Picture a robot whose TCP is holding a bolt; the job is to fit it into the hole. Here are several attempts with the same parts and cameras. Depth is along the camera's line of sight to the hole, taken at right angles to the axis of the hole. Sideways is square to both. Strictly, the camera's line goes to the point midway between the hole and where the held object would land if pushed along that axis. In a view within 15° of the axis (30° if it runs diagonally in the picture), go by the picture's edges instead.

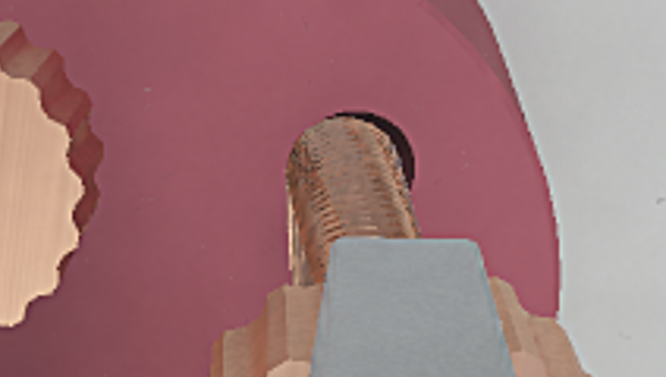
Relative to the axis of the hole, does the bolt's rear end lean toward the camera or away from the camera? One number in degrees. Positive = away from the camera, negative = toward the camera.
0
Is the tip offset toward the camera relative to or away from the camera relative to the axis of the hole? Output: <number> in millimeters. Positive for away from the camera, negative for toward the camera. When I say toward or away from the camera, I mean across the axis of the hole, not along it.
0.0
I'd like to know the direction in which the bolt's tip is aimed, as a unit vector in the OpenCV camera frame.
[-0.08, -0.54, 0.84]

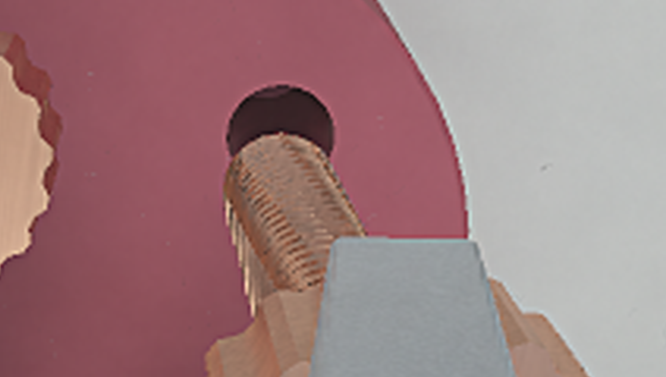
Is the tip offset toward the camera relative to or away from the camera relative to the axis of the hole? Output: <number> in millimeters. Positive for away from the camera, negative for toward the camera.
0.4
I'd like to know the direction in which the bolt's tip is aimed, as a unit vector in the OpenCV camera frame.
[-0.19, -0.52, 0.84]

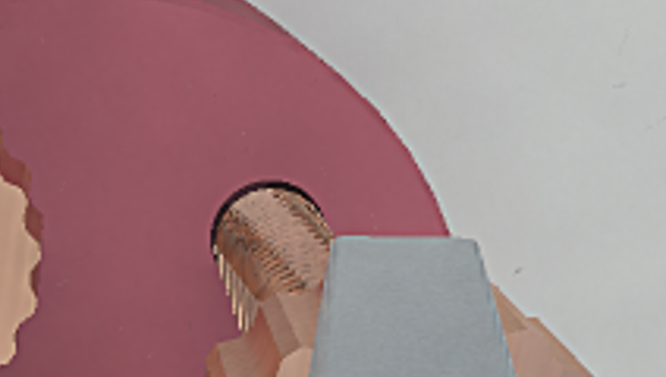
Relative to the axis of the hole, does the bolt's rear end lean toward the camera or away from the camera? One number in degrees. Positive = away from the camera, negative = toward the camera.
0
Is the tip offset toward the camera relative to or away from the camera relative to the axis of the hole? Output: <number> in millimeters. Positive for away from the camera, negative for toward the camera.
0.1
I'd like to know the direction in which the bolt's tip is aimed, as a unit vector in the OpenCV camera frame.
[-0.20, -0.43, 0.88]

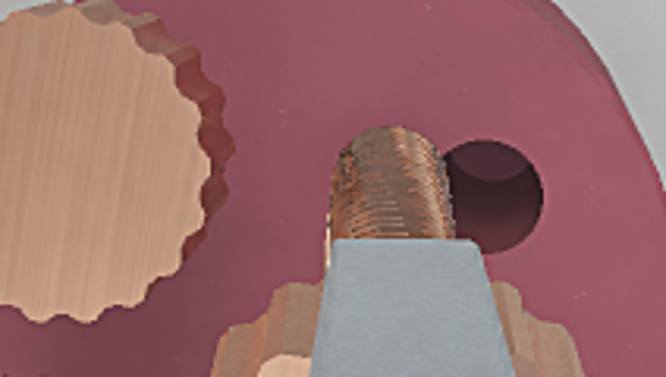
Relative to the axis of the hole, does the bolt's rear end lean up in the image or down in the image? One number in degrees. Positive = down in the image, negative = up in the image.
7
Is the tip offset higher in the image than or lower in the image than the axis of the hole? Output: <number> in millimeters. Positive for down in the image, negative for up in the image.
-3.6
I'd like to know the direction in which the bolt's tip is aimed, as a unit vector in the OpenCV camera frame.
[-0.01, -0.53, 0.85]

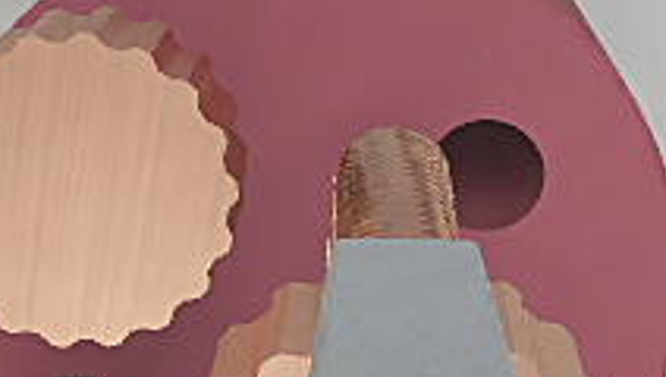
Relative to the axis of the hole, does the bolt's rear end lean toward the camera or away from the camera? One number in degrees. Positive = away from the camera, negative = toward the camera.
0
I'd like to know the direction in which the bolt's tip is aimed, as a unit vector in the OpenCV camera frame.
[0.00, -0.53, 0.85]

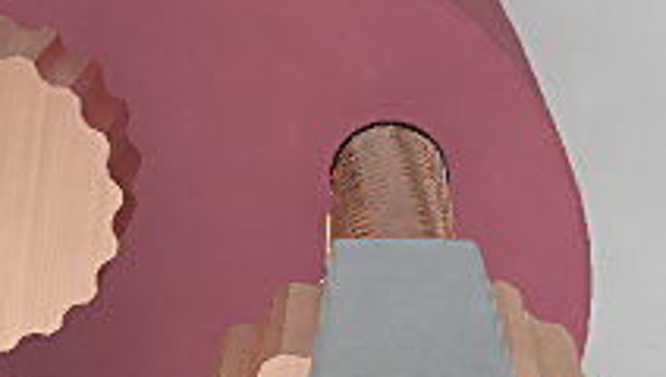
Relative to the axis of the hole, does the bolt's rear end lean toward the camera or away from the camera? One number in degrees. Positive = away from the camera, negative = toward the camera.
0
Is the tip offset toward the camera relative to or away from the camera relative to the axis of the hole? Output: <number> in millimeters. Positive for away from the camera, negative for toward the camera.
0.0
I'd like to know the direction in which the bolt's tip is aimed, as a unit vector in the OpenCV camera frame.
[-0.01, -0.53, 0.85]

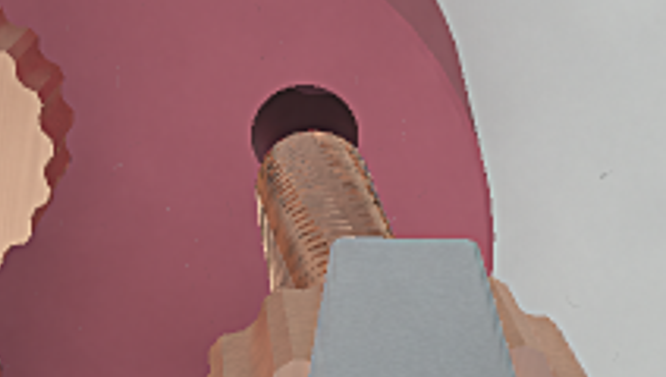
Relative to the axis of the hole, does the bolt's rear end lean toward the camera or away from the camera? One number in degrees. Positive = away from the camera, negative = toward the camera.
-1
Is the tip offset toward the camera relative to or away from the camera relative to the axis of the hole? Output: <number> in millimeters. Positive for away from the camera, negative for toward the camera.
-0.5
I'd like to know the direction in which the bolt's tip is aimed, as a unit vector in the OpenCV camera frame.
[-0.13, -0.52, 0.84]

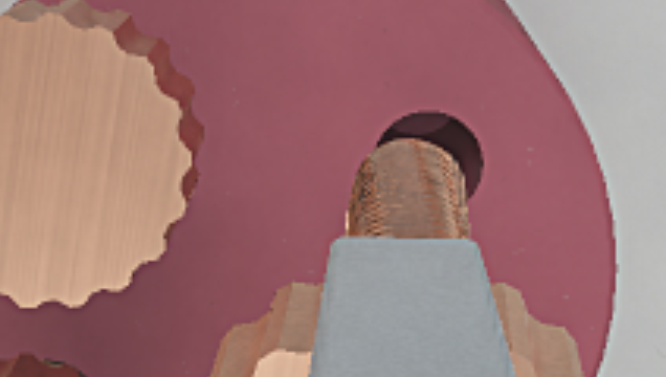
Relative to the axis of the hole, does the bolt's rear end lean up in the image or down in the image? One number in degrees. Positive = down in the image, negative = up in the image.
2
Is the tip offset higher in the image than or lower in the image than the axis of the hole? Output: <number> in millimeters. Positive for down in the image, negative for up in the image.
-0.1
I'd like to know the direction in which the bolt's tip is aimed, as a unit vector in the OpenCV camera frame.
[0.02, -0.51, 0.86]
